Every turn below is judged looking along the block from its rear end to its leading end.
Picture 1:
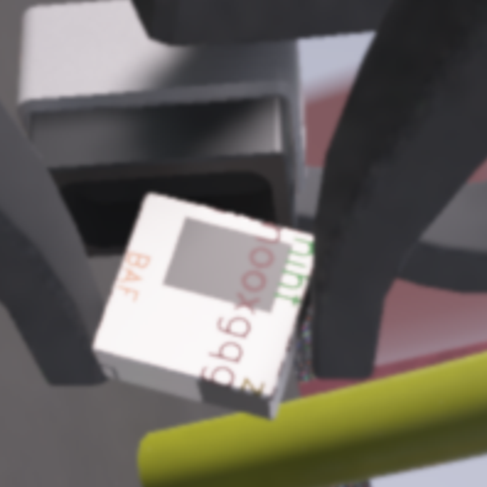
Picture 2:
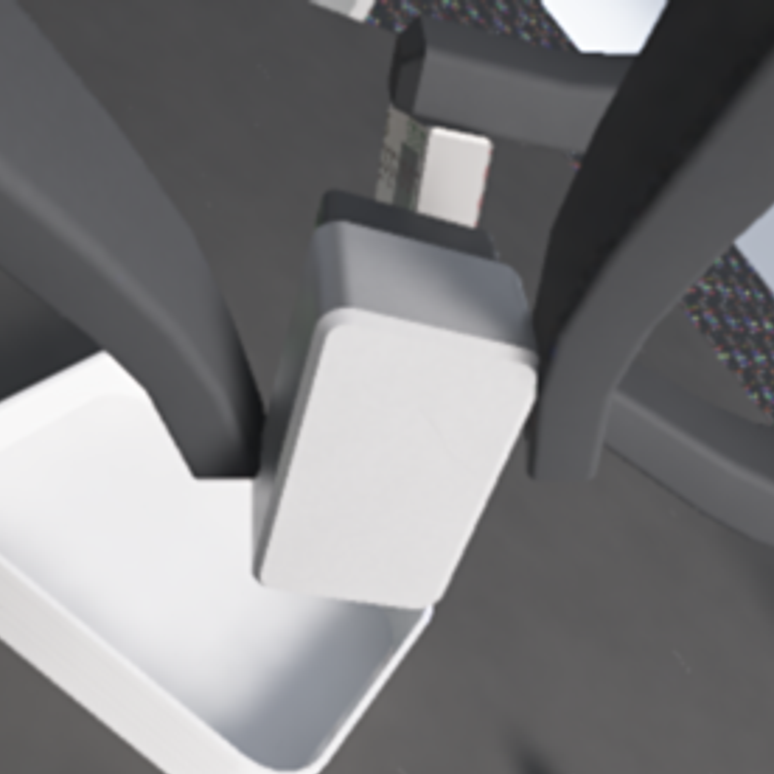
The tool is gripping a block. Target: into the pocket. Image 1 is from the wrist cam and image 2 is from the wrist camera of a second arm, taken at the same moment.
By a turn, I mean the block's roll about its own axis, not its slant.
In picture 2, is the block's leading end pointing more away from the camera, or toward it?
Toward
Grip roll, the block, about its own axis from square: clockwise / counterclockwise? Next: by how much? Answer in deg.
Counterclockwise, 1°
